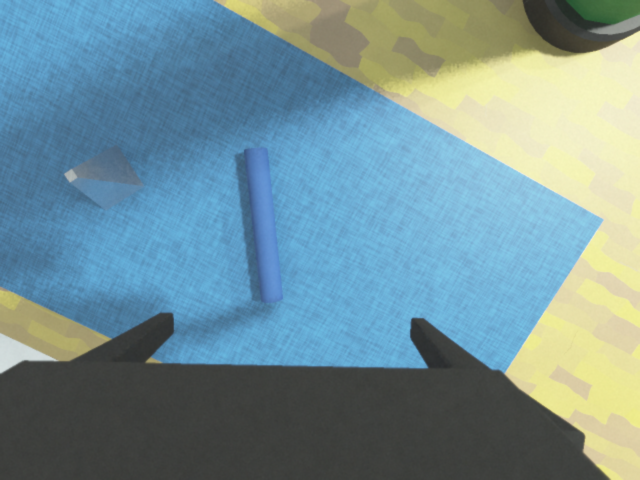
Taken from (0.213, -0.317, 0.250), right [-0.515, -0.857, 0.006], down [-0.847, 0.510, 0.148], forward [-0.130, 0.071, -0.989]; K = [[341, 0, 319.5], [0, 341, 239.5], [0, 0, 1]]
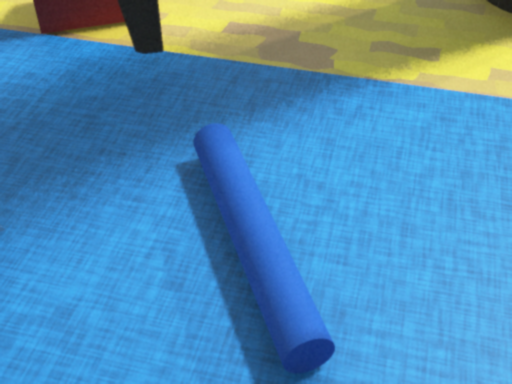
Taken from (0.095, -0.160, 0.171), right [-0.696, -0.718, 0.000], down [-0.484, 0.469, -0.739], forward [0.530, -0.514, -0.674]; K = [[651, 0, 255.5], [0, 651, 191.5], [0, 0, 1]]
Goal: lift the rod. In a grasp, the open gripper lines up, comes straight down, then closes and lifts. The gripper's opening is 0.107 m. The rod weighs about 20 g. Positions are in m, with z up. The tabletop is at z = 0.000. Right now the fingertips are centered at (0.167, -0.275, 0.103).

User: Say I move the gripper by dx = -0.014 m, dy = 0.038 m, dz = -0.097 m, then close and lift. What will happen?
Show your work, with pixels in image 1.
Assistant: Open fingertips: (196, 312) and (340, 315)
Their height above the table: 0.007 m
Way in: clear.
Between the pads: nothing. They close 0.006 m to the side of it.
Answer: The fingers miss it, and close on air.

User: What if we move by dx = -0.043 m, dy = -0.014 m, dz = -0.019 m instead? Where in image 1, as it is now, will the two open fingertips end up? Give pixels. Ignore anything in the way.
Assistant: (258, 362) and (463, 366)

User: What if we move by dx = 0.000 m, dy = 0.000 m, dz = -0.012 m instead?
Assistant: (184, 312) and (403, 317)

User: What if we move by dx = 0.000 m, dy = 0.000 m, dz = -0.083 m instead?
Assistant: (223, 276) and (378, 279)

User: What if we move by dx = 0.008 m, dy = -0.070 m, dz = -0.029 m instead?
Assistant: (300, 220) and (505, 225)
